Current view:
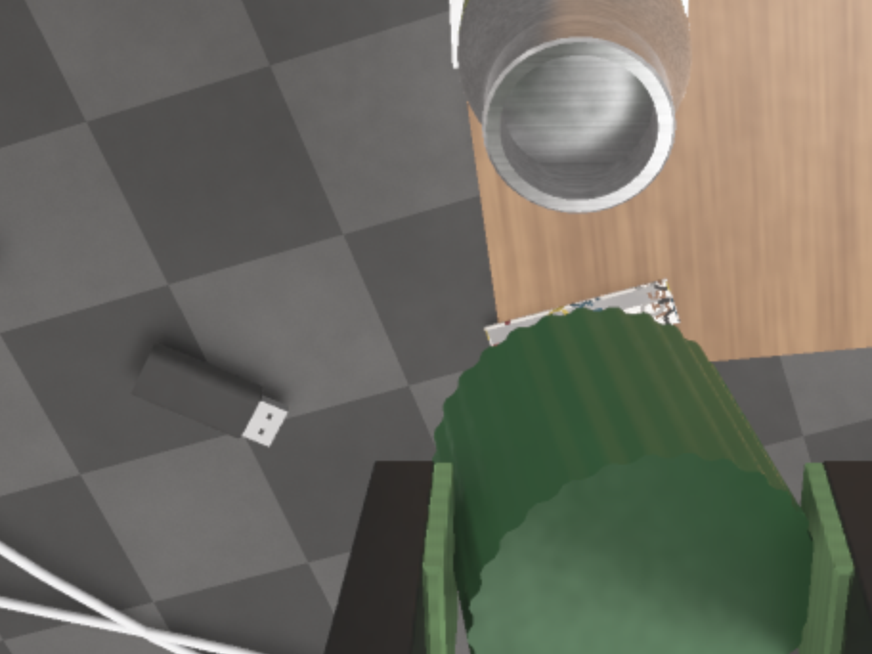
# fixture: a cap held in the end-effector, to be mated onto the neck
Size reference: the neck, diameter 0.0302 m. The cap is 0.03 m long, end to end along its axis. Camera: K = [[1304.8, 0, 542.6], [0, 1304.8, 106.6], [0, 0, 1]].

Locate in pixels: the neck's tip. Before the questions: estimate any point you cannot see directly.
[579, 129]

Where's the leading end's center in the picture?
[583, 440]

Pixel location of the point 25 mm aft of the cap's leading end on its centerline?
[635, 576]

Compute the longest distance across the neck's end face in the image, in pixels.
186 px

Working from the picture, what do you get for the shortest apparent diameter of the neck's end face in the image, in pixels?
168 px

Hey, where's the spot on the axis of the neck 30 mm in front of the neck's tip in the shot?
[584, 221]

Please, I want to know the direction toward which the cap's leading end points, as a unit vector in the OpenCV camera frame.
[-0.20, -0.34, 0.92]

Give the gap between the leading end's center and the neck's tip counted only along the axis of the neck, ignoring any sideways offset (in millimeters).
53 mm

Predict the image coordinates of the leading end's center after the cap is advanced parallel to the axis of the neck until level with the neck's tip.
[573, 234]

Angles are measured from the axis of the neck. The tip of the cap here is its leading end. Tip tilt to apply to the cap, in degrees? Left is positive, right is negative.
-11°

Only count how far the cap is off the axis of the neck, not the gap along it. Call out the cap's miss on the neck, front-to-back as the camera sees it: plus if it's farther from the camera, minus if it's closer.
+19 mm

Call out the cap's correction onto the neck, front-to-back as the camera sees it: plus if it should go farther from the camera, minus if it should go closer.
-19 mm

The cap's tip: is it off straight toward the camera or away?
Away, by 2°.
